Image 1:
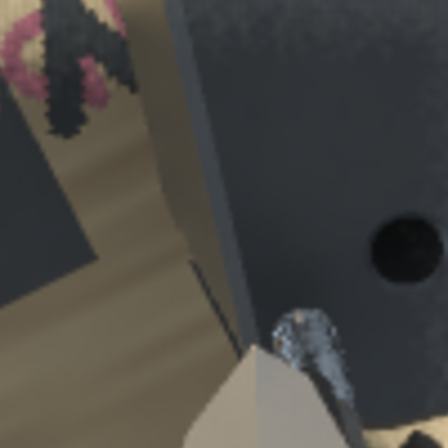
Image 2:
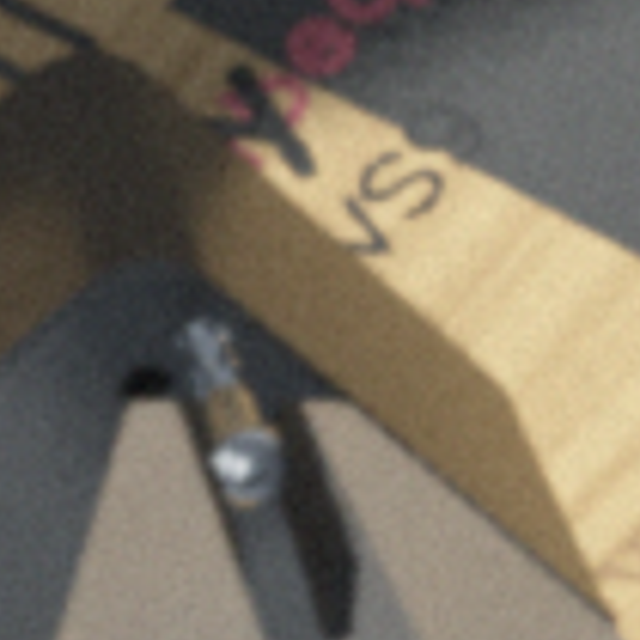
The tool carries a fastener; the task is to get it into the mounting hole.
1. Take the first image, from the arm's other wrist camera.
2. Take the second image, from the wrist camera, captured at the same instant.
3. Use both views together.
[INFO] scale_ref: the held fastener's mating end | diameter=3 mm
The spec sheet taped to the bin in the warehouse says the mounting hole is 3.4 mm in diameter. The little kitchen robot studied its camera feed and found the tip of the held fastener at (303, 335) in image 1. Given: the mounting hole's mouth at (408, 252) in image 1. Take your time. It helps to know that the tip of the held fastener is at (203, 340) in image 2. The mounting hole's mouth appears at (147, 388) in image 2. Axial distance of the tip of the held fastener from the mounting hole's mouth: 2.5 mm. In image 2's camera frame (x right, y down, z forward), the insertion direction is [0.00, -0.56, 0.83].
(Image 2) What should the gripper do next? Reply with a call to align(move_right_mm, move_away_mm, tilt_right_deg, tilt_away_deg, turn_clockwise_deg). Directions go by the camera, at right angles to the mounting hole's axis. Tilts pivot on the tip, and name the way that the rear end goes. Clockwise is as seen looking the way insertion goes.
align(-4.3, 4.5, -1, 10, 0)
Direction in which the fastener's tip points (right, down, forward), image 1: [0.09, -0.42, 0.90]
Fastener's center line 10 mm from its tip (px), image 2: (228, 411)
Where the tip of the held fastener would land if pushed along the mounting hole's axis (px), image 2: (196, 318)
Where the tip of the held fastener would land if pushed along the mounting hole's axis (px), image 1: (294, 320)
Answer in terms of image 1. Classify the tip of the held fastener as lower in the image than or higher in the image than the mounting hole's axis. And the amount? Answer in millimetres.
3 mm lower
